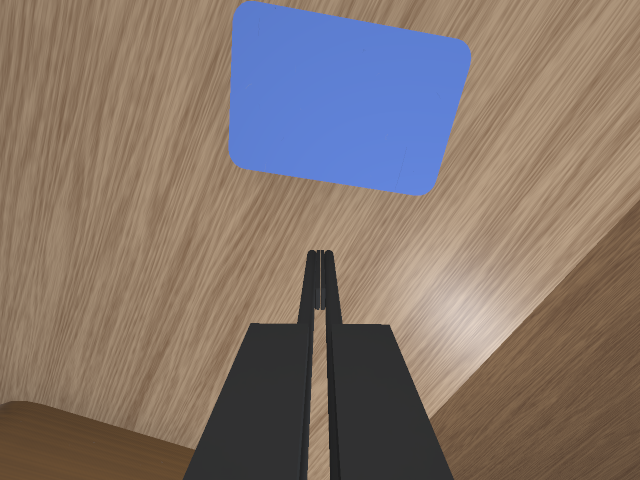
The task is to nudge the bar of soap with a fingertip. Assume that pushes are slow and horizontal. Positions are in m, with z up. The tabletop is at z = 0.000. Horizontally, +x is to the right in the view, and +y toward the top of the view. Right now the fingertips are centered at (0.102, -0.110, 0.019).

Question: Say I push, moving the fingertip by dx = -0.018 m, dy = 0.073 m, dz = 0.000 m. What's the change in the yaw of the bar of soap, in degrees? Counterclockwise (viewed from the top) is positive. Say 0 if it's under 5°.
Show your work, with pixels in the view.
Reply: The push goes from (320, 257) to (279, 102).
In the view, it goes mostly up.
The center of mass is at (340, 114).
The push's line passes left of the center of mass.
Pushing up, left of the center of mass, turns it clockwise.
Answer: -32

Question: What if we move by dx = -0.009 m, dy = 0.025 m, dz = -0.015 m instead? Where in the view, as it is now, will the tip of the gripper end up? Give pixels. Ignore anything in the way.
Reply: (305, 205)

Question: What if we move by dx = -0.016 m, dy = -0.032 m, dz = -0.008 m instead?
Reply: (294, 301)

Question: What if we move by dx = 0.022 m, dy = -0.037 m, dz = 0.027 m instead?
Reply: (366, 352)
